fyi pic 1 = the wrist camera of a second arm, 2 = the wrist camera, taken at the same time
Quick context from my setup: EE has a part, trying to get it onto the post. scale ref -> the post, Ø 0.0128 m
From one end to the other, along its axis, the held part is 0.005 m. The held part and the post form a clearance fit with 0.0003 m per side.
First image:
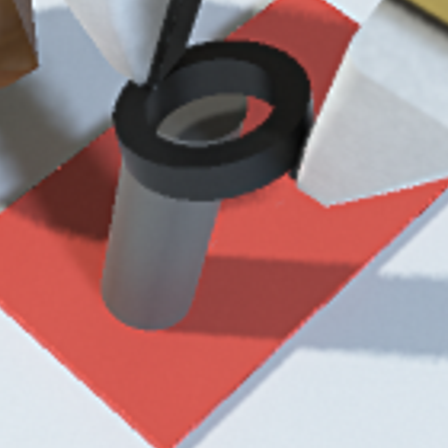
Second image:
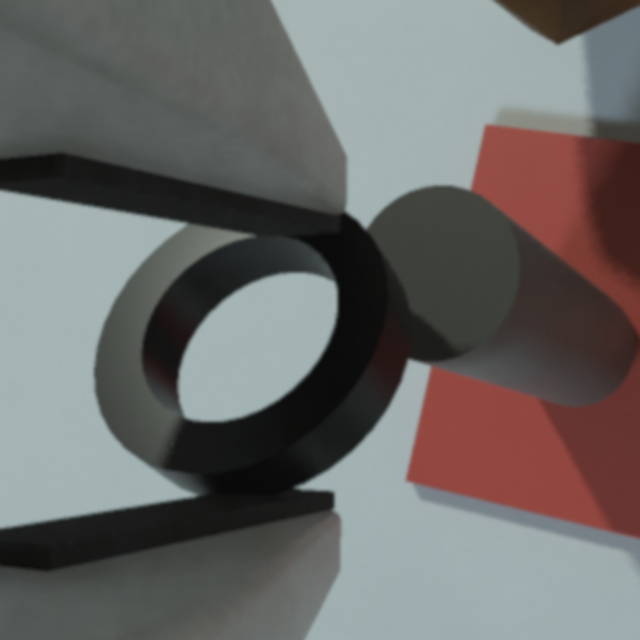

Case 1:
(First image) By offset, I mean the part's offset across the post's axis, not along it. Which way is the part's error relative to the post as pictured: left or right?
Right
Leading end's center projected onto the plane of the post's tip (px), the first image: (206, 176)
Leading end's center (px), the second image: (270, 358)
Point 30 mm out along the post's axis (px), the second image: (187, 144)
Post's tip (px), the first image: (191, 96)
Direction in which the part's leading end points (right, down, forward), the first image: [0.25, 0.70, 0.67]
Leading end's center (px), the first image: (217, 135)
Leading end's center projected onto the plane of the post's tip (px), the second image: (319, 369)
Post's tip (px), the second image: (433, 272)
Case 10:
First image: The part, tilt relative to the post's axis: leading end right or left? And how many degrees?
Right, 19 degrees
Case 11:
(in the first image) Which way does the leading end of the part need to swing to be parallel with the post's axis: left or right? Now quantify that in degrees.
Left, 19 degrees
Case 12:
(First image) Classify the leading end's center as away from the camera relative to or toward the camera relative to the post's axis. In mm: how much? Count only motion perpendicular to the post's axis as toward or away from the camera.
Toward, 10 mm
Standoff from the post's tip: 7 mm
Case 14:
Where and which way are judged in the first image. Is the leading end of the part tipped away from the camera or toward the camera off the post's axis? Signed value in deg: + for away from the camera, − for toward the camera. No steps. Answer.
-8
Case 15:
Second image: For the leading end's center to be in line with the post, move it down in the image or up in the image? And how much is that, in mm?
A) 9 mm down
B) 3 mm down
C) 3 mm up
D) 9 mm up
D
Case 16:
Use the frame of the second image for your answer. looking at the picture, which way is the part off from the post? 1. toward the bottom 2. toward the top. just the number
1
